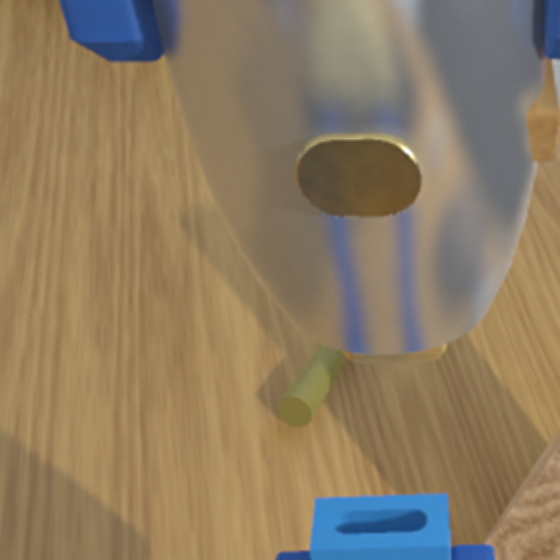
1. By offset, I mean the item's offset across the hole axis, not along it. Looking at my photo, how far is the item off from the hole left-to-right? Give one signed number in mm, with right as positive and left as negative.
+4.1 mm

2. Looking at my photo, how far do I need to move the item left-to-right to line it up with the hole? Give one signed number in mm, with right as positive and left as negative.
-4.1 mm

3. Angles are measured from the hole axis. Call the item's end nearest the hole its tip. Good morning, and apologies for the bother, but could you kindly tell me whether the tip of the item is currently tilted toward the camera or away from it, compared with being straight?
Away

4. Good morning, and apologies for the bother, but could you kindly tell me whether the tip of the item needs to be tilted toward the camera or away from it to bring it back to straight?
Toward

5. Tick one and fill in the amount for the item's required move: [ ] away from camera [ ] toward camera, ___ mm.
Toward camera, 5.6 mm
